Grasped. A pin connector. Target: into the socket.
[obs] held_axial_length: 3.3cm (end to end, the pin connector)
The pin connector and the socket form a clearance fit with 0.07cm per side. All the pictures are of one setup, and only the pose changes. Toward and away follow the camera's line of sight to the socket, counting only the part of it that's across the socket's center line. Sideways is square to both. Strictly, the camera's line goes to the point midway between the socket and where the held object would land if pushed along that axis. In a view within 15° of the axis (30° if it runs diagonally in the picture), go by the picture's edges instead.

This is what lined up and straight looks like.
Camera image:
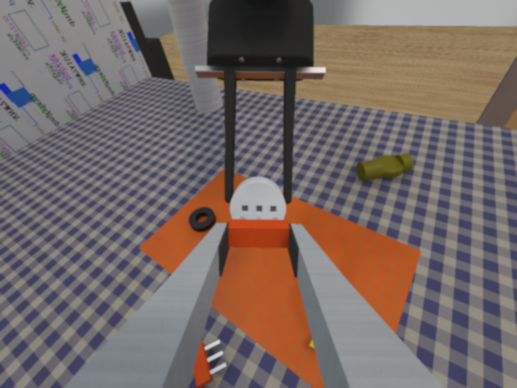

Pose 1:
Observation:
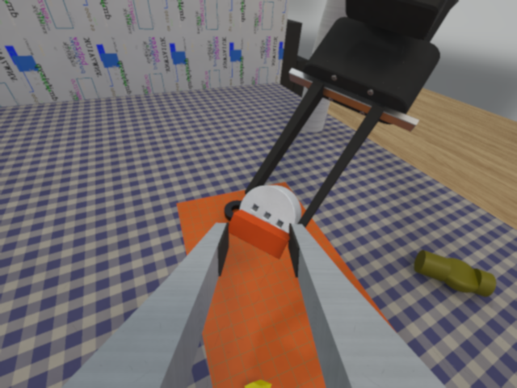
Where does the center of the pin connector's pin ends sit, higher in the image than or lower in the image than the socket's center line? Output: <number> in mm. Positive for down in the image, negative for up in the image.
+5.9

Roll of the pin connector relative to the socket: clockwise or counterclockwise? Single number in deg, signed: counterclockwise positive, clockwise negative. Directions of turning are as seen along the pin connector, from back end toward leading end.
+4

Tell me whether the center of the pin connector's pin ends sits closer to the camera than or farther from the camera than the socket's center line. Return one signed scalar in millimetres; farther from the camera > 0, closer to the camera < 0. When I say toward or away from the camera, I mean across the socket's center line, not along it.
-3.0

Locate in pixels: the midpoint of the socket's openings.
[266, 215]

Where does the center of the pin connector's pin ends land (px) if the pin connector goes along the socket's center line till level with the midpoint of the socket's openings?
[273, 221]

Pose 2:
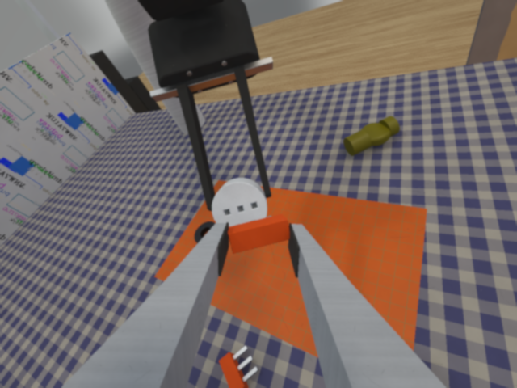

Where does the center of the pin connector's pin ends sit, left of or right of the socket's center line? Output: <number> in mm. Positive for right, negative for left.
+11.9

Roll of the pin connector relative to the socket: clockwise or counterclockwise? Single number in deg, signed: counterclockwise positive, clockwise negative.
-3

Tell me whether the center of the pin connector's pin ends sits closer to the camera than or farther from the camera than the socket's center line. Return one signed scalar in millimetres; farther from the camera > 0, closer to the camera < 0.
0.0

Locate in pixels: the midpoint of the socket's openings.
[240, 209]

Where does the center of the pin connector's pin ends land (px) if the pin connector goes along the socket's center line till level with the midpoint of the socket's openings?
[254, 211]

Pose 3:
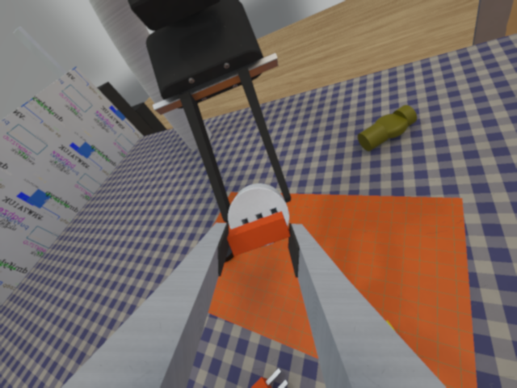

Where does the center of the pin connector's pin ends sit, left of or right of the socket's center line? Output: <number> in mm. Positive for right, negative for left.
+0.2

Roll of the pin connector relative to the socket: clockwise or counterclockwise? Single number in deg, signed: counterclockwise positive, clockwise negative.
0

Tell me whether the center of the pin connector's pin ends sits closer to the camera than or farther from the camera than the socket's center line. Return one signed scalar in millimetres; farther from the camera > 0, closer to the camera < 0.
+0.6

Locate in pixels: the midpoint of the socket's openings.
[259, 217]

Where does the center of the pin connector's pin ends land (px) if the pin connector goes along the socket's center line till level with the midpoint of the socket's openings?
[259, 218]

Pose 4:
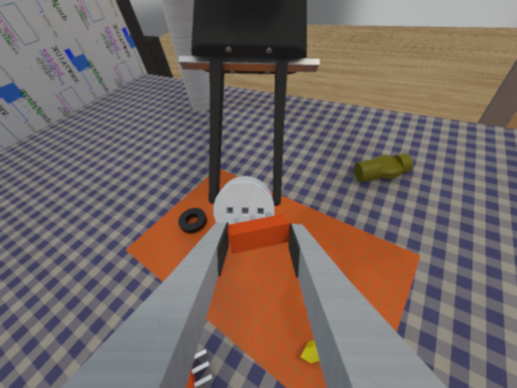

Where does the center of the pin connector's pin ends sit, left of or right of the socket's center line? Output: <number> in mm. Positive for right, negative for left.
+6.0

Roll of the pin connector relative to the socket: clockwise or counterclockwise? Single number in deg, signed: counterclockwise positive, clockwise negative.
+9

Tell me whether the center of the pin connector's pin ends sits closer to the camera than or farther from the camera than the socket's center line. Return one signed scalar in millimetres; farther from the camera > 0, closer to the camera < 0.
+0.5

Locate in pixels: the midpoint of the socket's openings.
[245, 211]

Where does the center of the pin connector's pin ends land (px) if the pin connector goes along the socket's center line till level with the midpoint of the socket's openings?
[252, 213]

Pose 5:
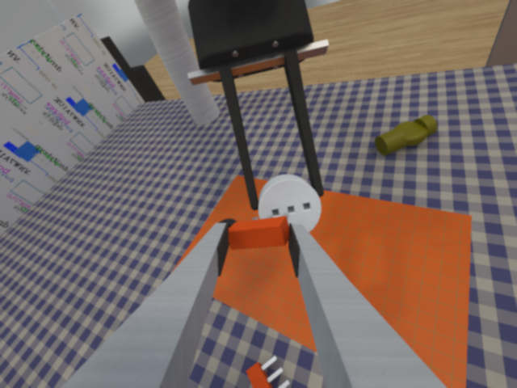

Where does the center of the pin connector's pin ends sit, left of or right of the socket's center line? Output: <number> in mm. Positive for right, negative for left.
-16.1

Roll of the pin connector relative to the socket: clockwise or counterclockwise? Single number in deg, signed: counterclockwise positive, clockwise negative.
+3

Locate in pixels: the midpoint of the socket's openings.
[291, 209]

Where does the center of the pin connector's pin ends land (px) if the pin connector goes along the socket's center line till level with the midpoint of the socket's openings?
[270, 214]

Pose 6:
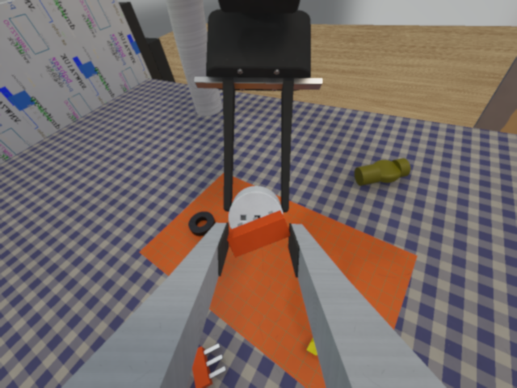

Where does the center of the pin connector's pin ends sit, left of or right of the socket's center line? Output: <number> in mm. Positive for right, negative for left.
-1.0

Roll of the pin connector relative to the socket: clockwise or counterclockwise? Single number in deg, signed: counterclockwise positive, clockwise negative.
+22

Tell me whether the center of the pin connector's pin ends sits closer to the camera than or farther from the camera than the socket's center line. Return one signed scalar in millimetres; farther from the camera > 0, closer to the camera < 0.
-9.4

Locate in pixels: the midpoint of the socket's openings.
[257, 218]

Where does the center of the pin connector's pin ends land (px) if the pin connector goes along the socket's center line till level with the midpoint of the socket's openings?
[256, 207]

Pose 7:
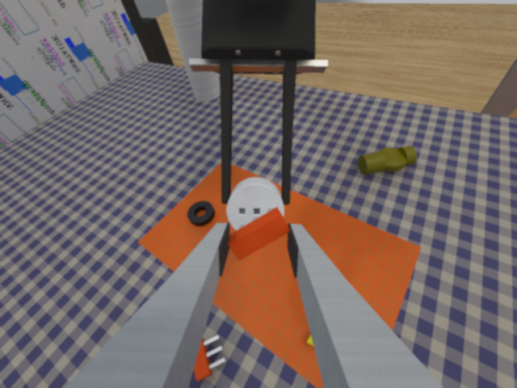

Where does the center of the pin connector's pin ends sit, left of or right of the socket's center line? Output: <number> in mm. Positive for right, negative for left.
0.0

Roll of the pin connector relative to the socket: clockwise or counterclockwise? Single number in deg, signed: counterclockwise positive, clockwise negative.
+31

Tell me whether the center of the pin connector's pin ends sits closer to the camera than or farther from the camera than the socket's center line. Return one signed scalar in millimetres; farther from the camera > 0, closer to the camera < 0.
-2.0

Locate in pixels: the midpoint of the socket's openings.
[256, 211]

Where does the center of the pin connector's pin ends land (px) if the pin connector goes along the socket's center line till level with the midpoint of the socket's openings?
[256, 209]
